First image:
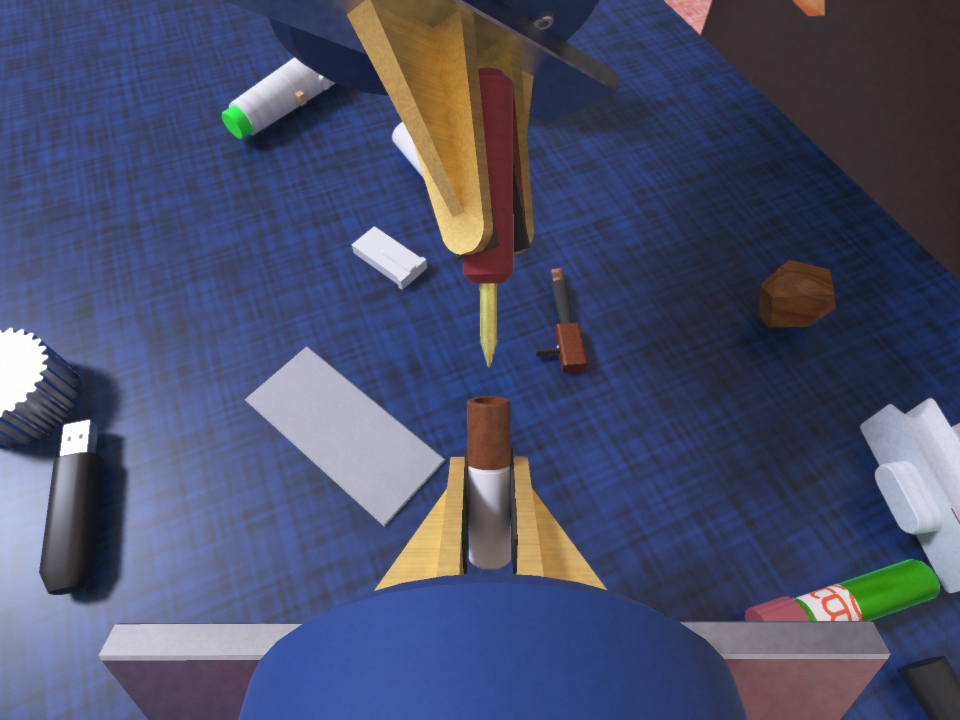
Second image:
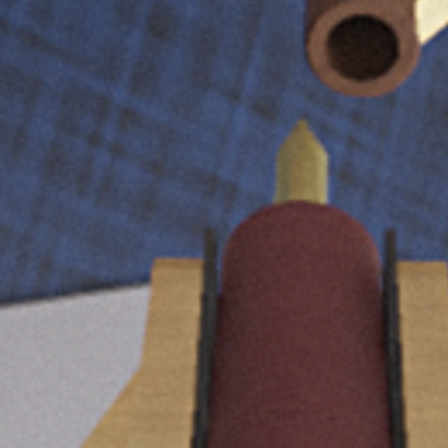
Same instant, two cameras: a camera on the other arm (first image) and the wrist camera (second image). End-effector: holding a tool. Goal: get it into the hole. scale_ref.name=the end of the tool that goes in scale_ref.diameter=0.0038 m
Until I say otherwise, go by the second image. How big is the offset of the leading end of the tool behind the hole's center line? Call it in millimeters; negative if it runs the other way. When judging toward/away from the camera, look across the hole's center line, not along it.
3.3
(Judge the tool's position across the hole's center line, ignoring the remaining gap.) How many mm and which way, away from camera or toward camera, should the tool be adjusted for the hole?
3.3 mm toward the camera.
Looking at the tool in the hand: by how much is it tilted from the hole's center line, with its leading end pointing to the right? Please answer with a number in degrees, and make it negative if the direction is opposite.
0
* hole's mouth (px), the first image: (488, 400)
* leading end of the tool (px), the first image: (489, 367)
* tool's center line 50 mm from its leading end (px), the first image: (486, 136)
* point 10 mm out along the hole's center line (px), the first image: (488, 354)
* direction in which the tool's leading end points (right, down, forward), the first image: [0.01, 0.99, 0.15]
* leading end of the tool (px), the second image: (301, 122)
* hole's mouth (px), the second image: (362, 48)
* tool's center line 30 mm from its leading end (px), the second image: (299, 346)
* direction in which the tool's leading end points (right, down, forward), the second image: [0.03, -0.39, 0.92]
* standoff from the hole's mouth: 6.4 mm
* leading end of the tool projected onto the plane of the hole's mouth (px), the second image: (301, 84)
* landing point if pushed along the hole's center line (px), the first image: (489, 394)
